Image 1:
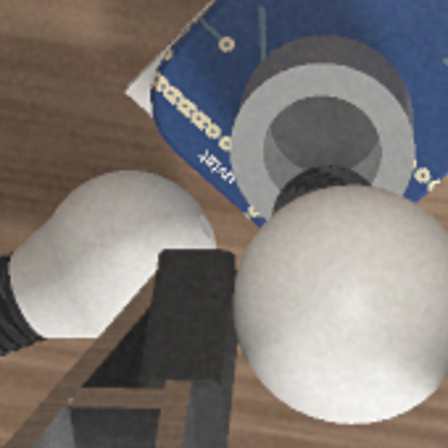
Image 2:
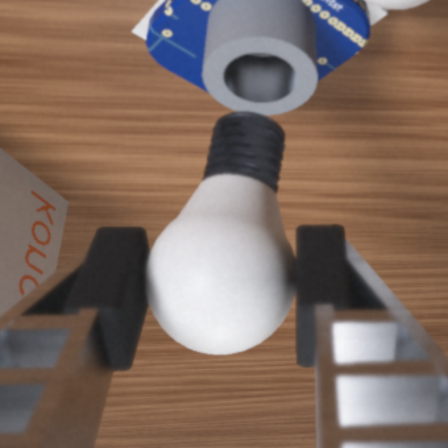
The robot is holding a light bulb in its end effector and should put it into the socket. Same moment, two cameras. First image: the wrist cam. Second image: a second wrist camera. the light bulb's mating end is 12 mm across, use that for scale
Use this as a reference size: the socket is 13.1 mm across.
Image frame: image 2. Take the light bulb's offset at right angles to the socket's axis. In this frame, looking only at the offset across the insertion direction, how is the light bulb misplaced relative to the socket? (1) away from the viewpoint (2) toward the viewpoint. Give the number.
2
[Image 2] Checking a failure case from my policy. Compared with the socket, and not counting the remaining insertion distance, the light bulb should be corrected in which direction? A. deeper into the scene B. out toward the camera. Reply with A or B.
A
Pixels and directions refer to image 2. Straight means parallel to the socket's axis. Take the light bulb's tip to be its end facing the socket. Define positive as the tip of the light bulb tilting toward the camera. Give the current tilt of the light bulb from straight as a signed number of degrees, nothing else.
3.4
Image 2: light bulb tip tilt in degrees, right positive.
6.5
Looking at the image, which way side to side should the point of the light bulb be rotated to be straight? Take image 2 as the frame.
Left
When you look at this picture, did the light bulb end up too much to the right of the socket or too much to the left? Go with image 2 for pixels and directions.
left
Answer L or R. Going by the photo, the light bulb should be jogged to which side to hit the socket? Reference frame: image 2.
R
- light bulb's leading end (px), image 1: (327, 218)
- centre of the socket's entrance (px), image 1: (322, 152)
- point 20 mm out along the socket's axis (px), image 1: (315, 214)
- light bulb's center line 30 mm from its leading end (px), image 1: (358, 323)
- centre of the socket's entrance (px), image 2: (260, 78)
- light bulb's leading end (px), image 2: (250, 131)
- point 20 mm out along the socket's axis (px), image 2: (256, 171)
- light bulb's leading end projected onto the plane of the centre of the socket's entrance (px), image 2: (253, 68)
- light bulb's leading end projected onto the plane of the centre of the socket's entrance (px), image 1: (331, 175)
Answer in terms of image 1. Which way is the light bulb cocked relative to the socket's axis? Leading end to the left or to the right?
left
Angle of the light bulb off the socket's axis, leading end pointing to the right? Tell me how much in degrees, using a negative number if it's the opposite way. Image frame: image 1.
-6.5
